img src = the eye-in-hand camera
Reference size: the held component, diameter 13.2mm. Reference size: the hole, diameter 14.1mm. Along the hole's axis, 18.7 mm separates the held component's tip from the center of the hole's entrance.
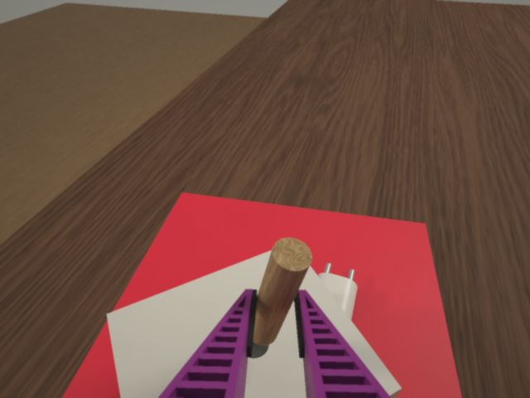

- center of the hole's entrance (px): (254, 343)
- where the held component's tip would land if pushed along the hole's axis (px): (262, 351)
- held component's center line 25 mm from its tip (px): (274, 300)
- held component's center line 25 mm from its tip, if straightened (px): (261, 296)
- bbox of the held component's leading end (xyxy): [247, 315, 277, 345]

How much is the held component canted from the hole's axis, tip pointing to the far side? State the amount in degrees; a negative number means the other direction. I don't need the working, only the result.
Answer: +4

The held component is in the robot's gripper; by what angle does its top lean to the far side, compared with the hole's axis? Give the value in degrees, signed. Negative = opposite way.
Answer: -4

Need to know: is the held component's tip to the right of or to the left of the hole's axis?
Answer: right

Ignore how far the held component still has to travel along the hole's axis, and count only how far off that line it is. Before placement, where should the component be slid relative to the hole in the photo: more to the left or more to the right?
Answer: It should be slid more to the left.
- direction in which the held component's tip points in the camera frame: [-0.17, 0.71, 0.68]

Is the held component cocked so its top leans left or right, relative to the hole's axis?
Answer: right

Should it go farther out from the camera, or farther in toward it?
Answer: Farther out from the camera, 3.8 mm.

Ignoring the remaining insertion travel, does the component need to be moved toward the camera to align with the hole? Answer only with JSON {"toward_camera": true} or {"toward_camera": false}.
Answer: {"toward_camera": false}
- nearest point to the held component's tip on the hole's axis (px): (253, 322)
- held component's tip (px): (262, 330)
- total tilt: 11°
